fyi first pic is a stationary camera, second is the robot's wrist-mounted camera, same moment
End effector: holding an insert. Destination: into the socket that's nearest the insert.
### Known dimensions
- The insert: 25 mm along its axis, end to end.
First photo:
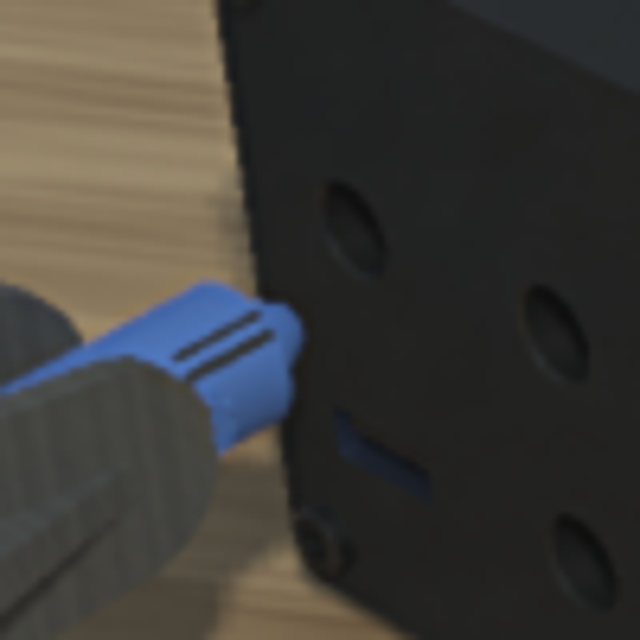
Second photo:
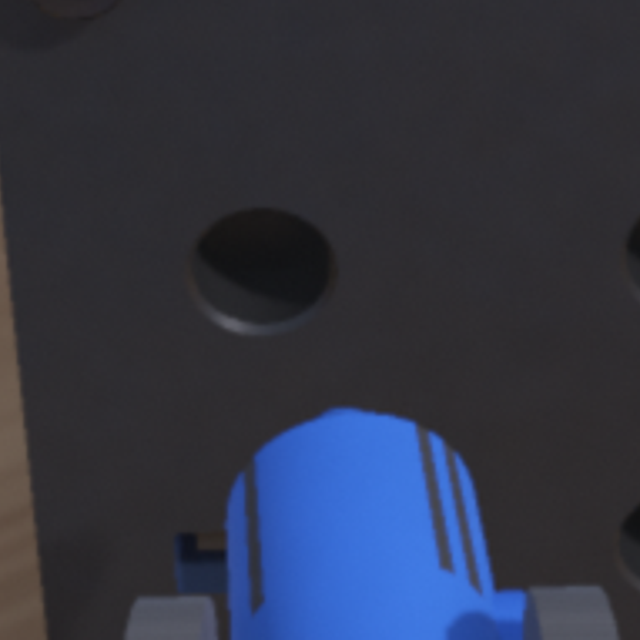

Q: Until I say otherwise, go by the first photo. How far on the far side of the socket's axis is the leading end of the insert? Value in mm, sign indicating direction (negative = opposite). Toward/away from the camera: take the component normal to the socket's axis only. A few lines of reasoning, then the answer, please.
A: The first photo: leading end at (286, 326), socket at (351, 230)
The second photo: leading end at (341, 438), socket at (261, 272)
Let g be the gap along the axis, d the offset away from the first photo's camera, and s the offset downward in the first photo
s ≈ 4.5 mm
In the first photo it looks 7.9 mm out along the axis: 0.87 g + 0.5 d = 7.9
In the second photo it looks 4.3 mm across the axis (right is positive): -0.79 d + 0.61 s = 4.3
Solving: g = 10.2 mm, d = -2.0 mm
Answer: -2.0
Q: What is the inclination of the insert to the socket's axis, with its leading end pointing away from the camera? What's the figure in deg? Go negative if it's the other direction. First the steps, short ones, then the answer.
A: If it were straight, the insert would be seen about 61° from end-on
It's seen about 58° from end-on
Its tail end leans 61 - 58 = 3° nearer to the camera, so its leading end points further from the camera
Answer: 3
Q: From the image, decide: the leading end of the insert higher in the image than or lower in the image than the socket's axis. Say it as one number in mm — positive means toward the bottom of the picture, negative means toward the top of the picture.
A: 4.5
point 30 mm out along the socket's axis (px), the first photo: (46, 378)
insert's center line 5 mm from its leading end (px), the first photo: (238, 352)
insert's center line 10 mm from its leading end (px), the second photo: (360, 592)
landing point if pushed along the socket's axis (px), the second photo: (336, 307)
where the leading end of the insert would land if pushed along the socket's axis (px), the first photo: (388, 276)
